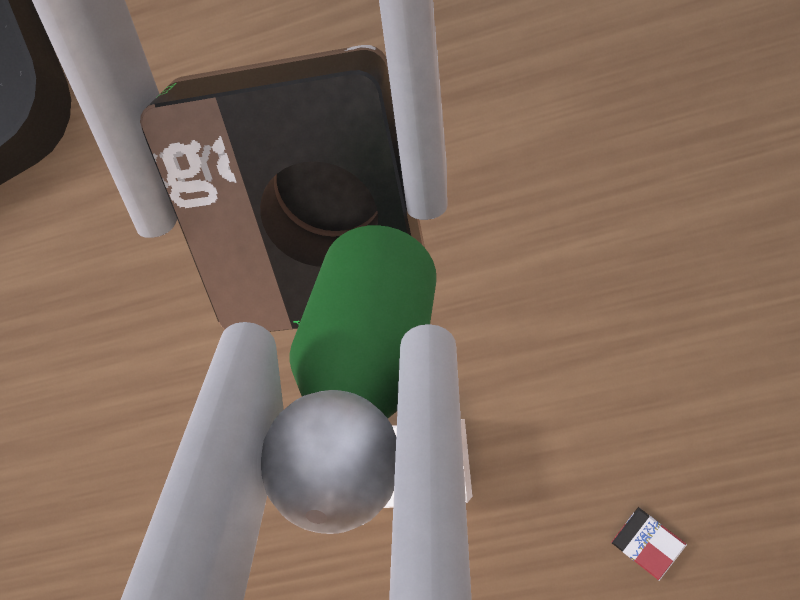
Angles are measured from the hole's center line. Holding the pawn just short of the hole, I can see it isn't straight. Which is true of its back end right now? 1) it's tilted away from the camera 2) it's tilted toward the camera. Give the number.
1
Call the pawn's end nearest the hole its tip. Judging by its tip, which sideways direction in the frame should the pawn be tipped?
Left
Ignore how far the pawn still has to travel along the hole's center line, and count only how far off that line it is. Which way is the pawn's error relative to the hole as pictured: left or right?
Right
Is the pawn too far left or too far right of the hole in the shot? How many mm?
Right, 14.4 mm
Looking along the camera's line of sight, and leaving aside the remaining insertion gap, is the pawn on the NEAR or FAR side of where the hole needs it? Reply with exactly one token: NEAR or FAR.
FAR
